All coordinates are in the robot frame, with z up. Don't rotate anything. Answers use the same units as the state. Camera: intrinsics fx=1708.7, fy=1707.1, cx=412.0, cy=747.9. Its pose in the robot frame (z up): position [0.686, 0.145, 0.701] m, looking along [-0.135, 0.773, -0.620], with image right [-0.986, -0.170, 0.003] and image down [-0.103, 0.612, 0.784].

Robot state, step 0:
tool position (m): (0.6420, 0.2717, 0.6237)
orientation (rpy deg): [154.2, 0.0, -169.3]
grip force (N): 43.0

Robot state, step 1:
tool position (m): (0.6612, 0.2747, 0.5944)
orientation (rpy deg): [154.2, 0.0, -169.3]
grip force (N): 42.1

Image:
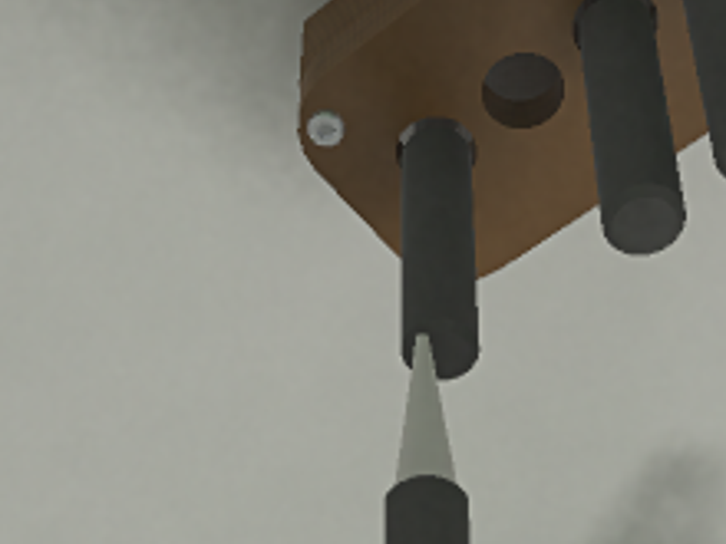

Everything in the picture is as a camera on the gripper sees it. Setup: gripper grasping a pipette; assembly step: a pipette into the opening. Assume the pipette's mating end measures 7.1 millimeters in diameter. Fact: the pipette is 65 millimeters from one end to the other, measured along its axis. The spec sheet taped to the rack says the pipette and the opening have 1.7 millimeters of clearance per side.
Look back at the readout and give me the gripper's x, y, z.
(0.6612, 0.2747, 0.5944)
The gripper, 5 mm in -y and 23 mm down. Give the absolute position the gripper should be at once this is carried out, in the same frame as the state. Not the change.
(0.6612, 0.2697, 0.5714)
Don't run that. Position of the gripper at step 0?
(0.6420, 0.2717, 0.6237)
